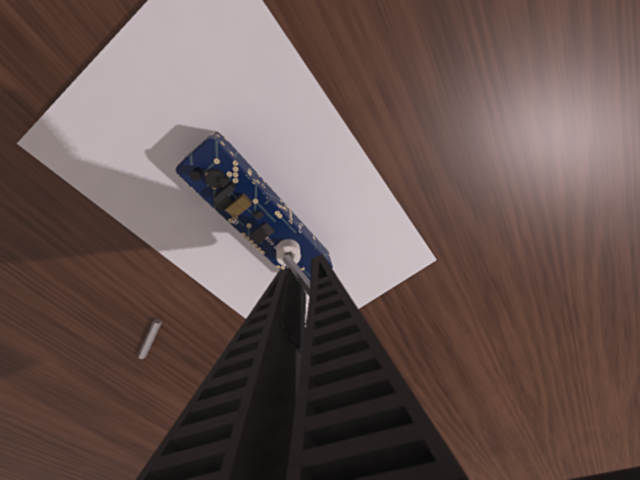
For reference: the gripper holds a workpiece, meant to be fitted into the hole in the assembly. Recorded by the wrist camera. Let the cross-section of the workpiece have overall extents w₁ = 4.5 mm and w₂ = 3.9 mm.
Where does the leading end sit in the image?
(286, 258)

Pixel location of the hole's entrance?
(288, 256)

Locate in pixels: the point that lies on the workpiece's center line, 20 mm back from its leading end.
(304, 282)

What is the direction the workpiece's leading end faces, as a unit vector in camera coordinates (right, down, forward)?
[-0.45, -0.43, 0.79]

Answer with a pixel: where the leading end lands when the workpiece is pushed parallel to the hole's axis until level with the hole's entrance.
(286, 256)

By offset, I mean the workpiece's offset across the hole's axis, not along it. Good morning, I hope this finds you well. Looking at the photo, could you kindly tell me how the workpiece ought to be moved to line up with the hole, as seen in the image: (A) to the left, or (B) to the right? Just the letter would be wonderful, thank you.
B

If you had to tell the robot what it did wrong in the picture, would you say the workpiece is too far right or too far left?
I'd say it's too far left.

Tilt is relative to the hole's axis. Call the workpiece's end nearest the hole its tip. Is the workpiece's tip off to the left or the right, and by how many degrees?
The left, 20°

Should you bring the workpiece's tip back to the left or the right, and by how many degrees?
The right, 20°

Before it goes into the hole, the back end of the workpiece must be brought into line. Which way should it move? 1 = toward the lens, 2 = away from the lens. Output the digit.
2

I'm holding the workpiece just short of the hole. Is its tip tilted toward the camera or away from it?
Away from the camera.

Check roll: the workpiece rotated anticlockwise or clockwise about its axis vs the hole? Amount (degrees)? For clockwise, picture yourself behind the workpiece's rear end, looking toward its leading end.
Can't tell exactly from this view: somewhere between 36° clockwise and 7° clockwise. I'd look again from closer, or from another side.
